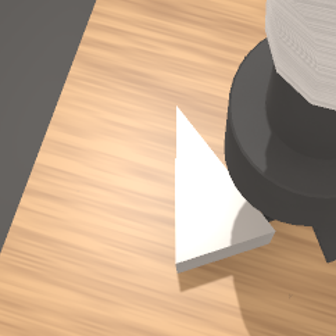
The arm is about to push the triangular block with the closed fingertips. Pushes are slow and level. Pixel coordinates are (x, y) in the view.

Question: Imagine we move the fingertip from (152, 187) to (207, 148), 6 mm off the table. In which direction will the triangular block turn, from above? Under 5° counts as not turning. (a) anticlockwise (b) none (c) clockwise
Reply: c
